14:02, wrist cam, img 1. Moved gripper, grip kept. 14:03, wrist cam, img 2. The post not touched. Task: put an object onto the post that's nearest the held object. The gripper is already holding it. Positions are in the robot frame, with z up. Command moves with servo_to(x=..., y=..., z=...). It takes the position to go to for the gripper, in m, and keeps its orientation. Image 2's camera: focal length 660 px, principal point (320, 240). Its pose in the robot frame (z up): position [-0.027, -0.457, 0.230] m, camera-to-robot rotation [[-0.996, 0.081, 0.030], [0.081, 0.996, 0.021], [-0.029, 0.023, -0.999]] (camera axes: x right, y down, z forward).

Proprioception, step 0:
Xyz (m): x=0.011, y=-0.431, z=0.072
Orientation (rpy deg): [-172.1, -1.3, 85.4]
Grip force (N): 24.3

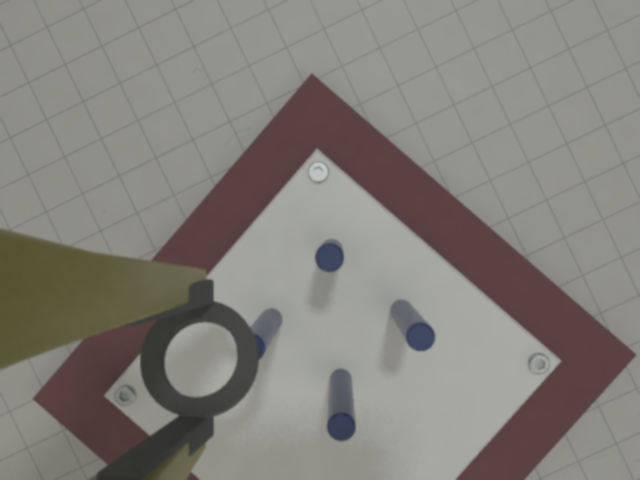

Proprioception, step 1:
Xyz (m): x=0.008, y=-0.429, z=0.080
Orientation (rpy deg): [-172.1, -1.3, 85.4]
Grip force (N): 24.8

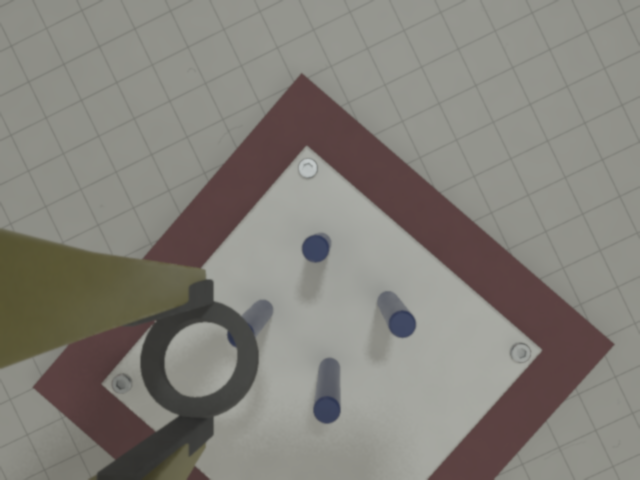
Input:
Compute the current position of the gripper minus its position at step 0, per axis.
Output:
x=-0.003, y=0.002, z=0.008
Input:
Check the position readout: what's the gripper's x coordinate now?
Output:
0.008
